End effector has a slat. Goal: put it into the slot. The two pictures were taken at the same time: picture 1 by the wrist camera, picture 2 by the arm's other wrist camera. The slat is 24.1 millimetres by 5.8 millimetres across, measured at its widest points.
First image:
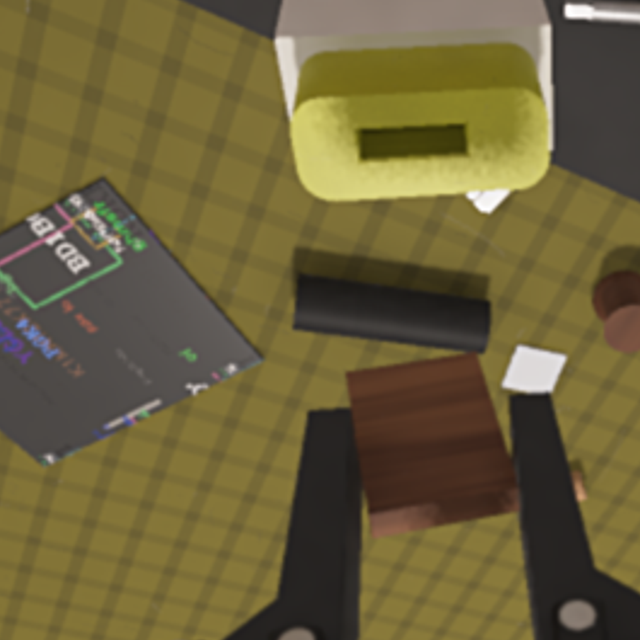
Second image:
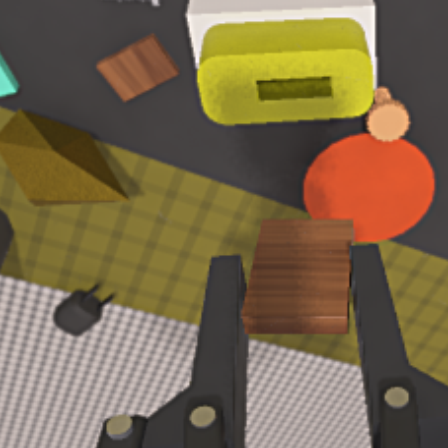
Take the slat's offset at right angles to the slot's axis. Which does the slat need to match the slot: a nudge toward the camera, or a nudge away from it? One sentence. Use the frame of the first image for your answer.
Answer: It needs a nudge toward the camera.

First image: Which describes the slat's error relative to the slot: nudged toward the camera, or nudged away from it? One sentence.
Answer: It's nudged away from the camera.

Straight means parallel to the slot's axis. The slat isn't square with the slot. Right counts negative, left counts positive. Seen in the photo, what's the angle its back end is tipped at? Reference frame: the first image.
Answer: -7°

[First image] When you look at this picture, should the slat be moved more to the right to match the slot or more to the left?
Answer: right
